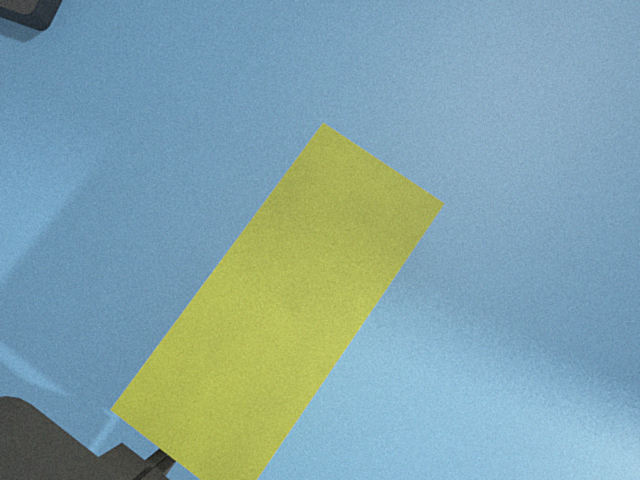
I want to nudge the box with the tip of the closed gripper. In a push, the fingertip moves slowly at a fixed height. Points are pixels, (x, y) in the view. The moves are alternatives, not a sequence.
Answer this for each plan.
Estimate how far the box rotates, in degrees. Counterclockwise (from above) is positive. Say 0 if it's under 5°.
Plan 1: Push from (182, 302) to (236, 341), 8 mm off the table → 21
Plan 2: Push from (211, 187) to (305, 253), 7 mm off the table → -21
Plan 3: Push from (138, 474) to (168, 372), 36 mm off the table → -9
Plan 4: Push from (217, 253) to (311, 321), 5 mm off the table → 0
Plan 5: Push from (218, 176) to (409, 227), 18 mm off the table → -42
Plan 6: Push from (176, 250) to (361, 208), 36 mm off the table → -26
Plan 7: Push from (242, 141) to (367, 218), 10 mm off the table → -32
